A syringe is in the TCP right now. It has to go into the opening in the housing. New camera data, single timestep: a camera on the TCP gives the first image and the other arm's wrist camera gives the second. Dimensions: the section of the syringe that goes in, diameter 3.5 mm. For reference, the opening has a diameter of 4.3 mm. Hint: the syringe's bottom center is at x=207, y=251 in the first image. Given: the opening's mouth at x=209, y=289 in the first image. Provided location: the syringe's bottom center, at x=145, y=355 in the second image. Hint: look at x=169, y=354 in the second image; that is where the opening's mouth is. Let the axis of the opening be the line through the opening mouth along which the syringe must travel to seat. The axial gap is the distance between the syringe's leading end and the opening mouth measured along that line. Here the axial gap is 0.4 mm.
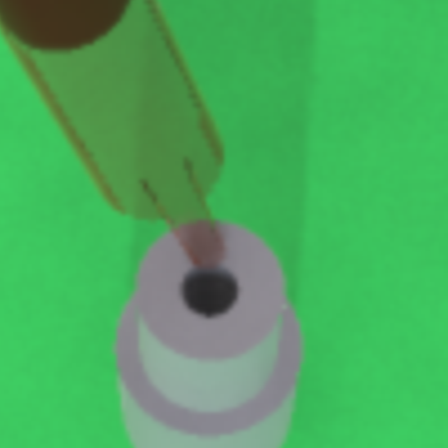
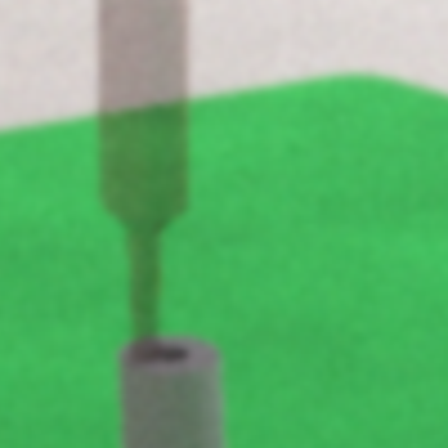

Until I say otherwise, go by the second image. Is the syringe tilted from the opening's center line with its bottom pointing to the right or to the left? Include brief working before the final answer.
Bottom at x=145, y=355
30 mm back along its center line: x=143, y=94
If it were straight, that would be at x=131, y=75
The difference has a component of 10.7 px to the right
At about 9.57 px/mm, that's 10.7 / 9.57 = 1.1 mm
Its tail end leans asin(1.1 / 30) = 2° that way, so its bottom points to the left
Answer: left

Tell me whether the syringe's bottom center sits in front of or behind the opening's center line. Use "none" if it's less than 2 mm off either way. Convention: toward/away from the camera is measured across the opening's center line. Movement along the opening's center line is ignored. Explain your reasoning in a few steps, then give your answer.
The second image: bottom at x=145, y=355, opening at x=169, y=354
The first image: bottom at x=207, y=251, opening at x=209, y=289
Let g be the gap along the axis, d the offset away from the second image's camera, and s the offset to the right in the second image
s ≈ -2.5 mm
In the second image it looks -0.1 mm out along the axis: 0.93 g + 0.36 d = -0.1
In the first image it looks -0.2 mm across the axis (right is positive): 0.9 d - 0.43 s = -0.2
Solving: g = 0.4 mm, d = -1.4 mm
Answer: none

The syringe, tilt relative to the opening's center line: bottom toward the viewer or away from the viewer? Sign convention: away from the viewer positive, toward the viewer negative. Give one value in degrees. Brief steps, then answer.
If it were straight, the syringe would be seen about 69° from end-on
It's seen about 57° from end-on
Its tail end leans 69 - 57 = 12° toward the viewer, so its bottom points away from the viewer
Answer: 12

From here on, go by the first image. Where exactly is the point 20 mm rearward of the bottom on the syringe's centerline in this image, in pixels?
x=150, y=147

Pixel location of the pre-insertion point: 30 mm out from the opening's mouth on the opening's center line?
x=213, y=151

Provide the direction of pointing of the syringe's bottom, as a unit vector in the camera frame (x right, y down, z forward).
[0.35, 0.35, 0.87]

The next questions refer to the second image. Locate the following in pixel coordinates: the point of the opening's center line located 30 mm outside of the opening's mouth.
x=155, y=75

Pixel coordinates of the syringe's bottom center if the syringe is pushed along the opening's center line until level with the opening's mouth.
x=145, y=359

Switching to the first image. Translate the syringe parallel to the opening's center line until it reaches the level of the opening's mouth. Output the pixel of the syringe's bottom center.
x=207, y=253

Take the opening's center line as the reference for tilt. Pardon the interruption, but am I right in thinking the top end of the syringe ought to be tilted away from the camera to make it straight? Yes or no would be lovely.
No

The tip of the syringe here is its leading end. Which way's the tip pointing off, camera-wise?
Toward the camera.
